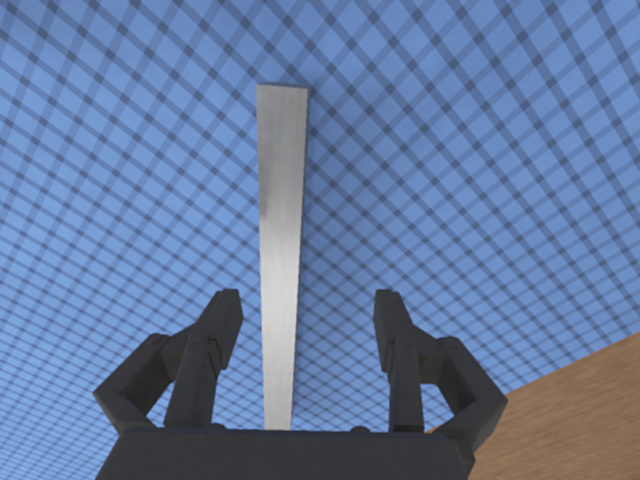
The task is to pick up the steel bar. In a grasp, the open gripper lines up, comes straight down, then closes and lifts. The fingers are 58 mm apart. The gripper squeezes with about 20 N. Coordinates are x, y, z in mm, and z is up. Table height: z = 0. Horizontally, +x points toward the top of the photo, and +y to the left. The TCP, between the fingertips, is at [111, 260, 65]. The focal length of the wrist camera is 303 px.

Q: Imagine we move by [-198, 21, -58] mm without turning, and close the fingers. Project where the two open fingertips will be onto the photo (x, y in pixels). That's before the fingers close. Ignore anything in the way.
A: [262, 421] and [324, 423]

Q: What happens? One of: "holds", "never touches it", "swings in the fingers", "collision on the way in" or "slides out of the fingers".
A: swings in the fingers

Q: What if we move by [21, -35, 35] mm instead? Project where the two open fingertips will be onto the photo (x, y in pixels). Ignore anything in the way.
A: [317, 333] and [513, 335]

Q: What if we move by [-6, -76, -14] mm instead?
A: [406, 297] and [528, 298]
